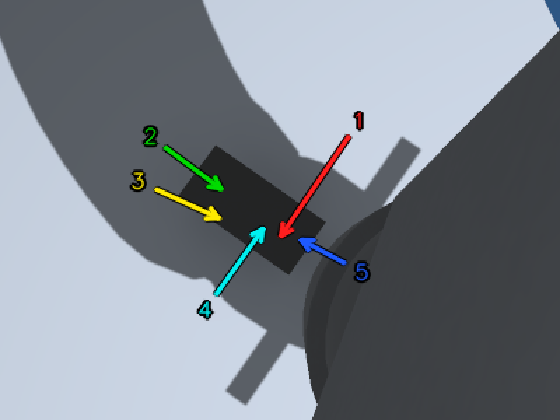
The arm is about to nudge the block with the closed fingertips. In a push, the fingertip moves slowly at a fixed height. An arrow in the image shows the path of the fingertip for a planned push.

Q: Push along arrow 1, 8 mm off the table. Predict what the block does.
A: It slides, and turns clockwise by about 40° (seen from above).

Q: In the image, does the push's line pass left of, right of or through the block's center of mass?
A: Right of it

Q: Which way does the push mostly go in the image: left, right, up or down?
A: down

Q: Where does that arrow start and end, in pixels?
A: From [348, 137] to [281, 235]
